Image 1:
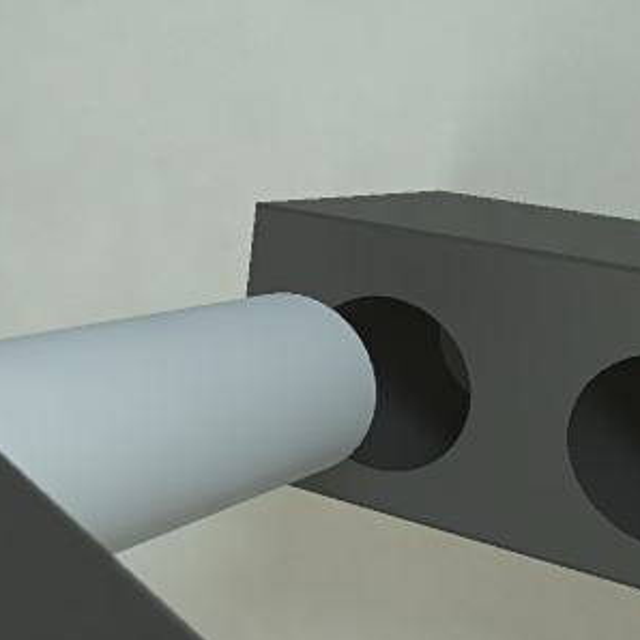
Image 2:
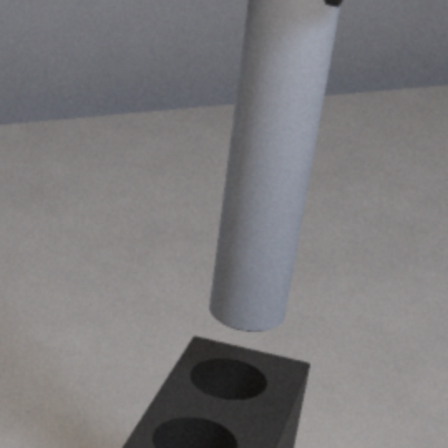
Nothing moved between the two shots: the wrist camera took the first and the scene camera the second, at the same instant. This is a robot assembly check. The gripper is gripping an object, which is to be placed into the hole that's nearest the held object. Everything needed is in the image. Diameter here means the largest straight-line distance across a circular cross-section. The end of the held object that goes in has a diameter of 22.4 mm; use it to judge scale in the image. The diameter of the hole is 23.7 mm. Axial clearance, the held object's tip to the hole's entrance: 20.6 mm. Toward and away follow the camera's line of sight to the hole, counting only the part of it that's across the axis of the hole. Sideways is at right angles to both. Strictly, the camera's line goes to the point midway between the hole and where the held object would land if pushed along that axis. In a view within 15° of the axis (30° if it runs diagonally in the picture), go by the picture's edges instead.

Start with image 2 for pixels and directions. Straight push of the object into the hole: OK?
No. Move the object 2.6 mm left and 3.5 mm closer to the camera. Then push it straight in.
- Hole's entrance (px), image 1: (382, 383)
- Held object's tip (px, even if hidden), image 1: (291, 381)
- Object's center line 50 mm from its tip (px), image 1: (83, 439)
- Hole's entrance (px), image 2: (228, 378)
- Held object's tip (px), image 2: (246, 314)
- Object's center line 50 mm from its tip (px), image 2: (271, 148)
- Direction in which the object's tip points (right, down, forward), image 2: [-0.10, 0.81, 0.58]
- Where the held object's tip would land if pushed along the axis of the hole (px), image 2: (237, 373)
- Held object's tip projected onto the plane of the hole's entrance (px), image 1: (355, 363)
